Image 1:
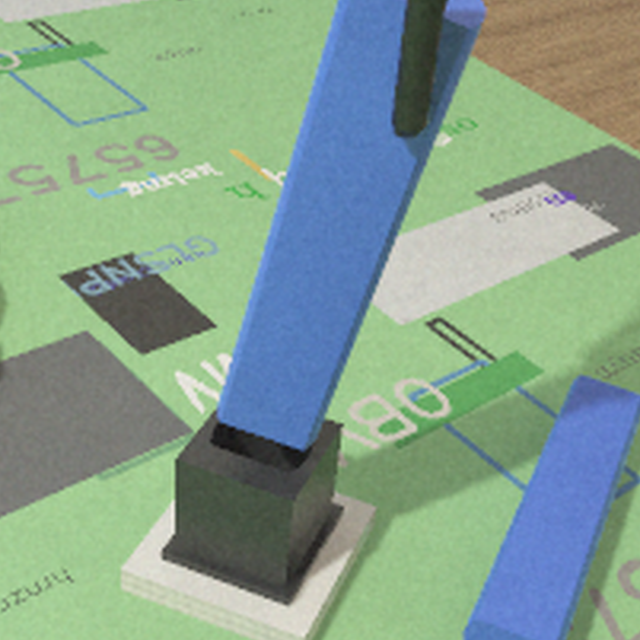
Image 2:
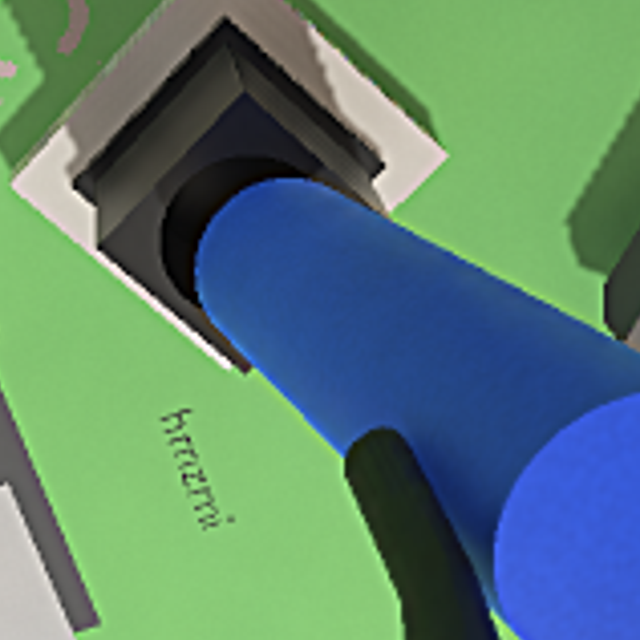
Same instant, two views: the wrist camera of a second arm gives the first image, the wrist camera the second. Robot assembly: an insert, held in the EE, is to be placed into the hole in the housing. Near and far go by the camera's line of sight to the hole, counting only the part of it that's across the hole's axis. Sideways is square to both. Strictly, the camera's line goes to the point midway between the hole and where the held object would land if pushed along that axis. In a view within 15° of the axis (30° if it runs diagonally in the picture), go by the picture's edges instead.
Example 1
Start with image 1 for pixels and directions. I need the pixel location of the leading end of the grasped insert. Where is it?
(269, 416)
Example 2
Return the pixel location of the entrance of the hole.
(262, 440)
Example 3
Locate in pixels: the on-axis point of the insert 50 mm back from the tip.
(345, 197)
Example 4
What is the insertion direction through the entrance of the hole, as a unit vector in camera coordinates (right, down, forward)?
[-0.16, 0.74, 0.65]
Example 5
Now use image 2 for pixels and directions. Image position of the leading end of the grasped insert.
(282, 266)
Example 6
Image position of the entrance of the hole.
(244, 238)
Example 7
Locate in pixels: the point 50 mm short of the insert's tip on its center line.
(446, 389)
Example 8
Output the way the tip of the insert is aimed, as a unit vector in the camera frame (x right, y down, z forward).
[-0.06, -0.34, 0.94]
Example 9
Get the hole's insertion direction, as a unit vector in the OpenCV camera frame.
[0.08, -0.47, 0.88]
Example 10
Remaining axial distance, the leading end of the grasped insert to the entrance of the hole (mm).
9.0 mm
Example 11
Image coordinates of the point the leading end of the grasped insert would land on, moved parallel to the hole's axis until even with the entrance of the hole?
(273, 239)
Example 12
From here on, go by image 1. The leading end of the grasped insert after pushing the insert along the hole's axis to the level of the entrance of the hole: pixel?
(266, 452)
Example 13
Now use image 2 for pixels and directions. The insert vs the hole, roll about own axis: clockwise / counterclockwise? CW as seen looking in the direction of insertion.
counterclockwise
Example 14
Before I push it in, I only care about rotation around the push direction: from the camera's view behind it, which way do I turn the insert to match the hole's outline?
Clockwise
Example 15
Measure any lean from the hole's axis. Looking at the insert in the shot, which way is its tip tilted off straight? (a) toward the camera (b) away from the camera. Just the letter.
b
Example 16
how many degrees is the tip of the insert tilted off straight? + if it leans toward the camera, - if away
-5°
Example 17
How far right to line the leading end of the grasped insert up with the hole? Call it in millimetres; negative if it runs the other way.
-3.0
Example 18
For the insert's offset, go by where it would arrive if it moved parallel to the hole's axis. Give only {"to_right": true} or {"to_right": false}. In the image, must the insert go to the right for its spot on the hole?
{"to_right": false}
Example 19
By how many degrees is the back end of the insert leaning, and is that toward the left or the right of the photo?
10°, toward the right.
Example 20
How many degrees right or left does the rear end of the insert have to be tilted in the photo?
10° left.
